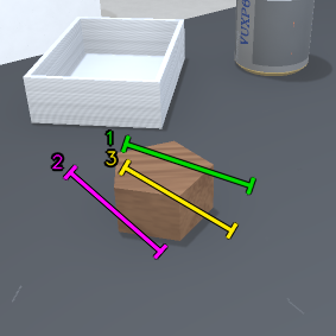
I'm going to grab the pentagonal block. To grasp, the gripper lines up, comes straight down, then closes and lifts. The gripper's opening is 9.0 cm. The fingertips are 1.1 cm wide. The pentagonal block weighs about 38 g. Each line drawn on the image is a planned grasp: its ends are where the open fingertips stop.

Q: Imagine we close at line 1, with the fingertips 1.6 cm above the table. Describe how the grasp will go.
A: A finger catches its edge, and pushes it aside.
